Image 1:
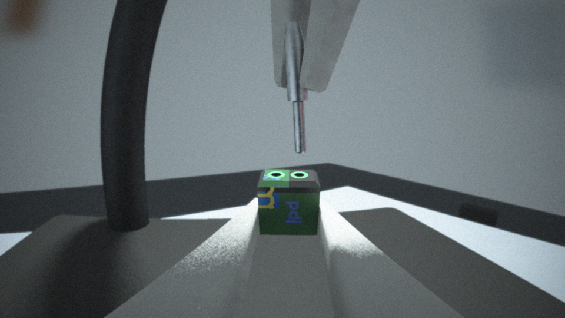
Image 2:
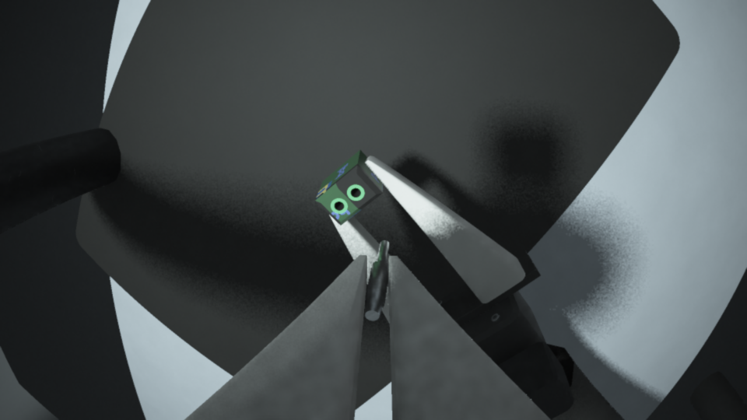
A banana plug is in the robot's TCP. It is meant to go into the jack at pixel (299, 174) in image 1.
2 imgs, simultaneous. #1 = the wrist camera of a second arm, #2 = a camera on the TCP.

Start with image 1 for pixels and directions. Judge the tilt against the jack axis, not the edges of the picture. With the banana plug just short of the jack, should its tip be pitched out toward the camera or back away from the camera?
Back away from the camera
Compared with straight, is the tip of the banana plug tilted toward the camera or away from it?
The tip is tilted 4° toward the camera.
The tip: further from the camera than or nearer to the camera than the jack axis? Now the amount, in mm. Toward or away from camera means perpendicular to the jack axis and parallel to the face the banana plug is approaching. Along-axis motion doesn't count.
nearer, 20.7 mm
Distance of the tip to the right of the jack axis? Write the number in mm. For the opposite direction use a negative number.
0.4
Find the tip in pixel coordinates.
(300, 152)
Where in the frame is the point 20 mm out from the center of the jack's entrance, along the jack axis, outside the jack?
(300, 130)
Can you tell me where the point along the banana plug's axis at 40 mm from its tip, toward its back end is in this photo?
(293, 36)
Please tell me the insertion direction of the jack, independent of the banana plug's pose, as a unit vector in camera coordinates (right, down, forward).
[0.00, 0.95, 0.32]
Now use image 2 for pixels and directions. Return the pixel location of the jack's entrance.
(355, 192)
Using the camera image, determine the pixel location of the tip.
(384, 243)
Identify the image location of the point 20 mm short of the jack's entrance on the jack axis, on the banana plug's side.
(352, 213)
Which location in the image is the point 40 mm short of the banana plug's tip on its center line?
(373, 305)
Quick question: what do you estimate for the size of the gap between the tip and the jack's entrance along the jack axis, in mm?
16.9 mm
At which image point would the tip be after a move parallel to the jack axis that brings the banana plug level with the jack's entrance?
(384, 224)
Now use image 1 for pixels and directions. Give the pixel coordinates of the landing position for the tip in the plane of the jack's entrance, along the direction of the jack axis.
(299, 195)
